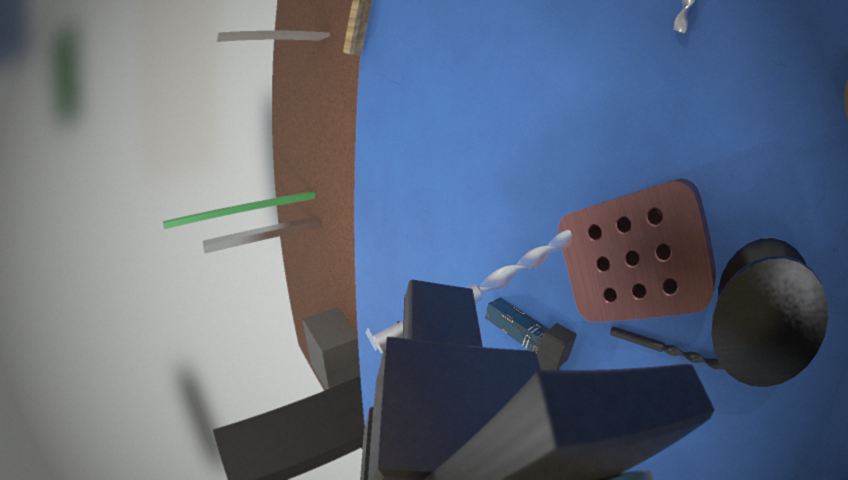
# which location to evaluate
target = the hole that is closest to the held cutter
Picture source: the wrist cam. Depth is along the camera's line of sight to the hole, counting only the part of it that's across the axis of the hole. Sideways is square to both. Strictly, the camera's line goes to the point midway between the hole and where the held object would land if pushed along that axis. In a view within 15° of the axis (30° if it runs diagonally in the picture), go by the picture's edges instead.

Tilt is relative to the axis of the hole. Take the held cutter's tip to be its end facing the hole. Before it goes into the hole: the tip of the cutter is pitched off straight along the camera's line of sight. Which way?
Toward the lens

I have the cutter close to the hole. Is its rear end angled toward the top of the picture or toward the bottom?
Bottom

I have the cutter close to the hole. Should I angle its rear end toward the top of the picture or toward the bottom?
Top

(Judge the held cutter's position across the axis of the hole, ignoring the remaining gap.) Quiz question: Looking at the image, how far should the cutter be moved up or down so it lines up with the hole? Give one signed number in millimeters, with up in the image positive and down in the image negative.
-2.8 mm

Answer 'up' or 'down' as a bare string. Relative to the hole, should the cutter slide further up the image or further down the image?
down

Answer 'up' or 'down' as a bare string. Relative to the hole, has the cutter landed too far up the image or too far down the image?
up

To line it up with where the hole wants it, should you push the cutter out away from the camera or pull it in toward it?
Pull in
